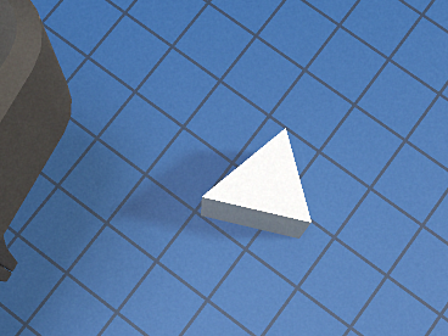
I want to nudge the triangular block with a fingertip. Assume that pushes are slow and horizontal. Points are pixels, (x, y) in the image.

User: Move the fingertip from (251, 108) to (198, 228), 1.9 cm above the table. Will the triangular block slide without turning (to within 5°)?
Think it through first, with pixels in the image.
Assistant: In the image, it goes mostly down.
The center of mass is at (262, 192).
The push's line passes left of the center of mass.
Pushing down, left of the center of mass, turns it counterclockwise.
Answer: No.
